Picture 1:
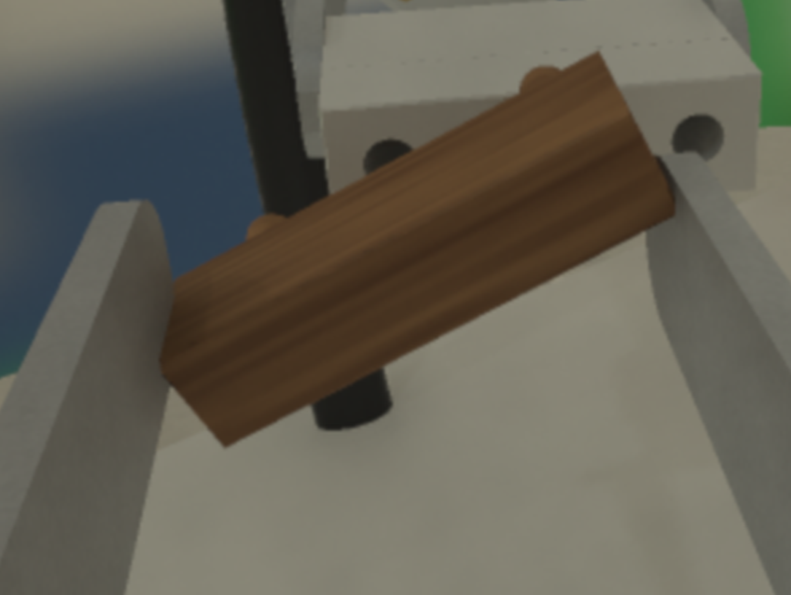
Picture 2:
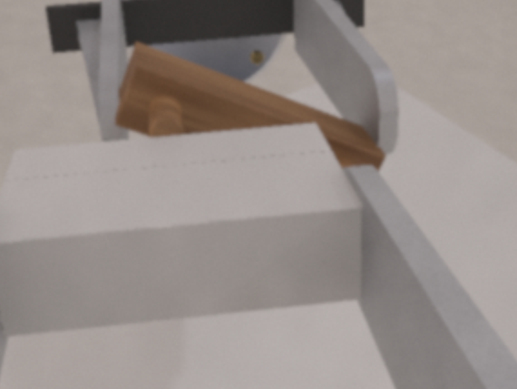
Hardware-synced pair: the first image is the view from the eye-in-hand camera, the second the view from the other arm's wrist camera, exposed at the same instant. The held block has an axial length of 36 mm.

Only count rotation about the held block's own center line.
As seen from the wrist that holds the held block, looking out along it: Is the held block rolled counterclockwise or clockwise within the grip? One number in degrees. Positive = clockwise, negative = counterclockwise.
-25
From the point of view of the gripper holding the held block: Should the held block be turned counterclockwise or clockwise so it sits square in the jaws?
Clockwise
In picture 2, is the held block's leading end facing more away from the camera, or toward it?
Toward
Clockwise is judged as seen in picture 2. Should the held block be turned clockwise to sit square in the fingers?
No
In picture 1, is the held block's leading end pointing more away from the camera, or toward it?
Away
